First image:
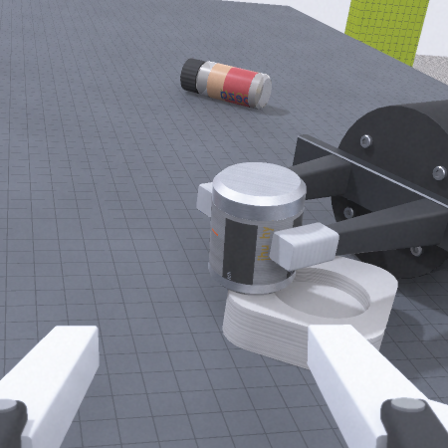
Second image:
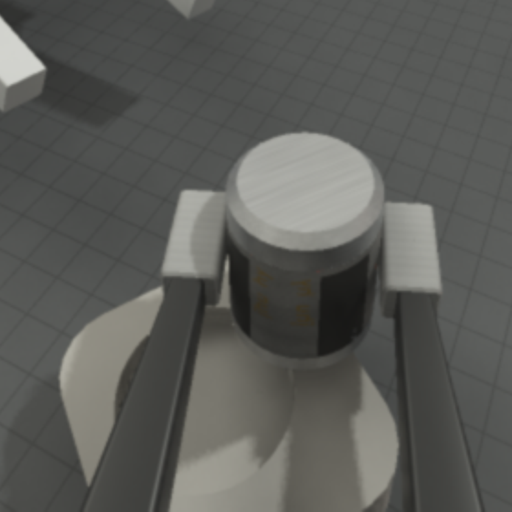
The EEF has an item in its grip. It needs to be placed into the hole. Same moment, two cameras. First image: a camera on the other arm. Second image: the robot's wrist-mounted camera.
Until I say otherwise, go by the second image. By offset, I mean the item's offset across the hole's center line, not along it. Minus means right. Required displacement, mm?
18.7 mm
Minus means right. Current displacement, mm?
-18.7 mm
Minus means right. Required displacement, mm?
18.7 mm
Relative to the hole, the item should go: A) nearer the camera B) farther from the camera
A
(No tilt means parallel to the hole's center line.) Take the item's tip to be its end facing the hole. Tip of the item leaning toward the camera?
Yes
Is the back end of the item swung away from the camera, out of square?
Yes
